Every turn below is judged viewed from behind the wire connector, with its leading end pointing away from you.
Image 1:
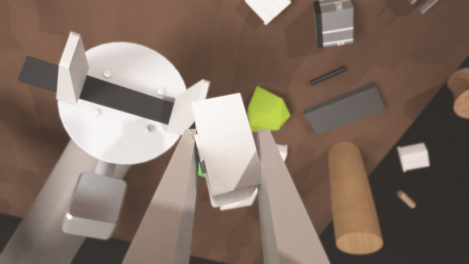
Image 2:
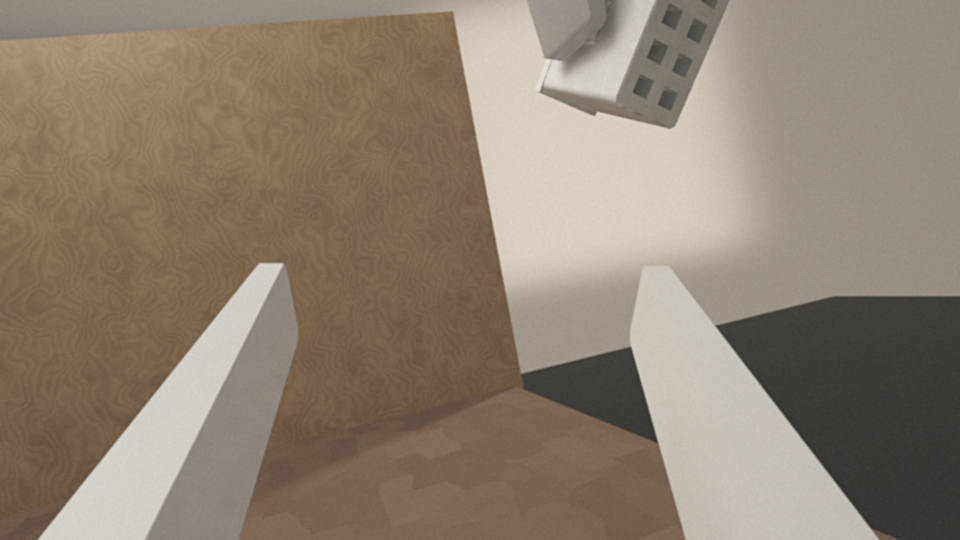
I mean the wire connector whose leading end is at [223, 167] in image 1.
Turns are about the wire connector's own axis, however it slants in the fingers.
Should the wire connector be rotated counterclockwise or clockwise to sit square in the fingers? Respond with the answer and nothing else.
Clockwise
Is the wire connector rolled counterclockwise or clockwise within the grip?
Counterclockwise
